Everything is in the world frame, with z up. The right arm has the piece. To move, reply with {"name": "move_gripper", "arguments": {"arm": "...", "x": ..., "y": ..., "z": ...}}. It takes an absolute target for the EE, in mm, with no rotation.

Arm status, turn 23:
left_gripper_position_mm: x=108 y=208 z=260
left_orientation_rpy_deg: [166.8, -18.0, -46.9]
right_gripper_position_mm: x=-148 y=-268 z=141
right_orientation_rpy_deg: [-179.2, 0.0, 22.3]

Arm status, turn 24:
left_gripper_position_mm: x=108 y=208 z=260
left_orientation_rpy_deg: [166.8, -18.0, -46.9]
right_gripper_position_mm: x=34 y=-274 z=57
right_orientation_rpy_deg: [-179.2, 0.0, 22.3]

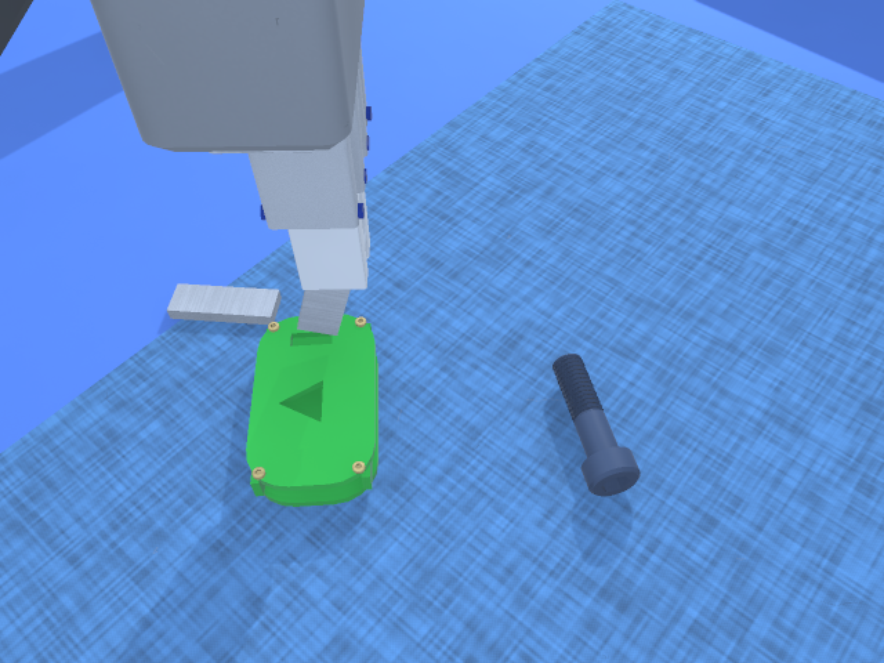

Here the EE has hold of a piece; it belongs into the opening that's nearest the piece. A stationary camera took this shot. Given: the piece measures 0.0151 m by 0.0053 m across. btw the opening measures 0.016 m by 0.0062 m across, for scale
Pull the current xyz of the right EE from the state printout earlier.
x=34 y=-274 z=57
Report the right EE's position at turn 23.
x=-148 y=-268 z=141
